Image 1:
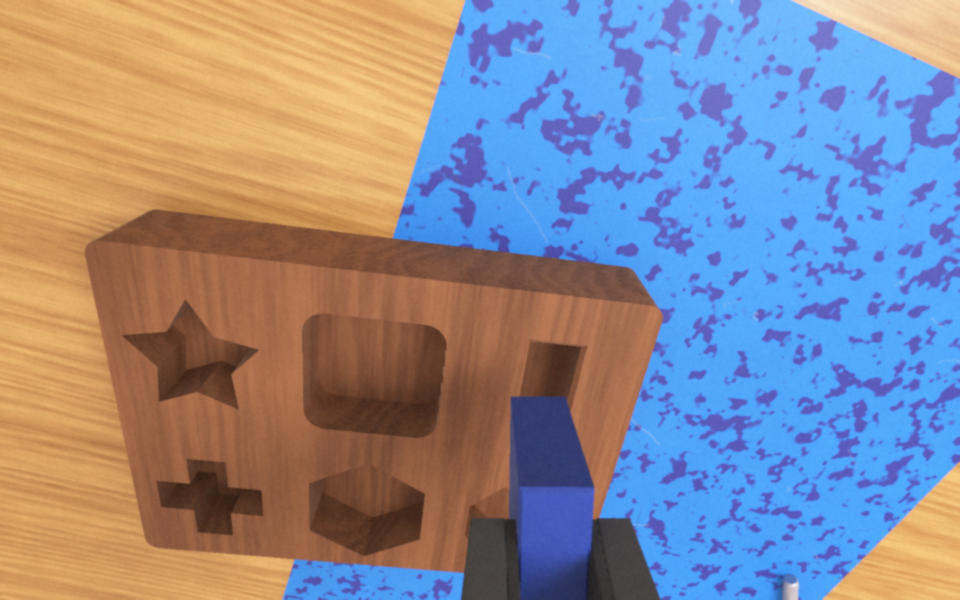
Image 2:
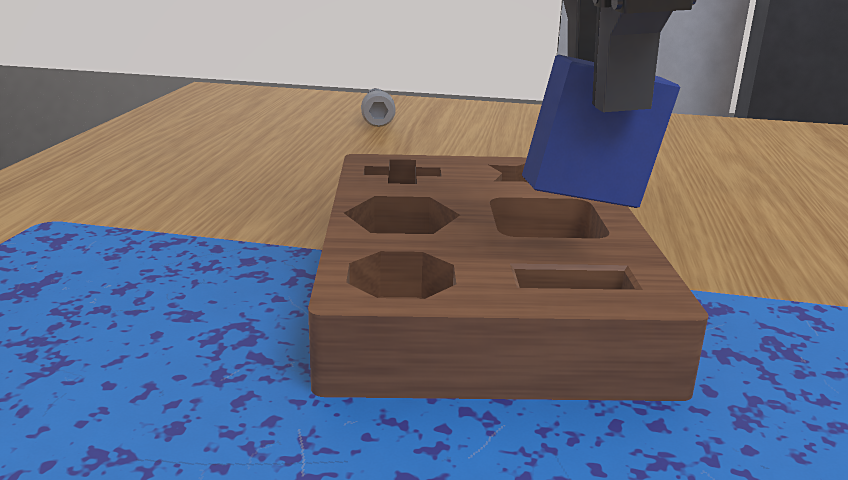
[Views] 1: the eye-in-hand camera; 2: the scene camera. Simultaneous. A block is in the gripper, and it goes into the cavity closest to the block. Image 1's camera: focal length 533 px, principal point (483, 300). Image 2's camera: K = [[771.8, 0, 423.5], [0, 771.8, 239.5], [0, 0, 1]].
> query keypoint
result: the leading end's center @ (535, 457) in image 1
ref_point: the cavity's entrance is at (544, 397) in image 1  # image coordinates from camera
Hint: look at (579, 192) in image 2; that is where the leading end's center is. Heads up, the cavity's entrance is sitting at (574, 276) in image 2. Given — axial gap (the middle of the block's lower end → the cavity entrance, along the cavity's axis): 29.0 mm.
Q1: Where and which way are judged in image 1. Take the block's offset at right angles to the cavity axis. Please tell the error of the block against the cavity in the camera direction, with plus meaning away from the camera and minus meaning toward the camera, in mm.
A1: -1.7 mm
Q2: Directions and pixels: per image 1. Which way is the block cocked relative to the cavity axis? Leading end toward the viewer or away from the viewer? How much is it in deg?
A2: away, 11°
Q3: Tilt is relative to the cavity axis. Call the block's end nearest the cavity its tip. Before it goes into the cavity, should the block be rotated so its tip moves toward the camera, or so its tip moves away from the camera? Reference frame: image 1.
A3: It should be rotated so its tip moves toward the camera.
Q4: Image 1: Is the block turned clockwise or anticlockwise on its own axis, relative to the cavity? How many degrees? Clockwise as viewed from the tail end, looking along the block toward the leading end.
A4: anticlockwise, 8°
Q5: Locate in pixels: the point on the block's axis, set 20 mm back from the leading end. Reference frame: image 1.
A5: (542, 501)
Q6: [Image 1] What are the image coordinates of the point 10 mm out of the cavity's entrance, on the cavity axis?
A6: (548, 416)
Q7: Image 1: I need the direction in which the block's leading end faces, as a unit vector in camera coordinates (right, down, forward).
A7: [0.01, -0.26, 0.97]
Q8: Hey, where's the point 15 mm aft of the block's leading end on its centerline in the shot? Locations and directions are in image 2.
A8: (592, 151)
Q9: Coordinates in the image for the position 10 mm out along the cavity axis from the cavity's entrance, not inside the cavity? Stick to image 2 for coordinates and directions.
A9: (577, 250)
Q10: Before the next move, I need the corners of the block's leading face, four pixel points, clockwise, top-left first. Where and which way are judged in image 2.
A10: (523, 177), (620, 195), (636, 208), (535, 190)
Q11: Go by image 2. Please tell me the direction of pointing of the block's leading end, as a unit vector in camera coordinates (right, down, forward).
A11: [-0.22, 0.91, 0.34]
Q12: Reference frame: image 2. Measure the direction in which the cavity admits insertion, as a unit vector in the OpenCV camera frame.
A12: [-0.03, 0.92, 0.39]
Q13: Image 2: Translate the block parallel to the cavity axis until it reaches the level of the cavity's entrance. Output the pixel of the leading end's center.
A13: (570, 269)
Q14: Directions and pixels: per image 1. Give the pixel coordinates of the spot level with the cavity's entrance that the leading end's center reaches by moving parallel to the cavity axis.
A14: (527, 395)
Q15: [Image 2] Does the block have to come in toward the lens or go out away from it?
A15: in
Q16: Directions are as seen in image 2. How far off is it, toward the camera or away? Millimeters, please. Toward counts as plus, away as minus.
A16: -5.6 mm
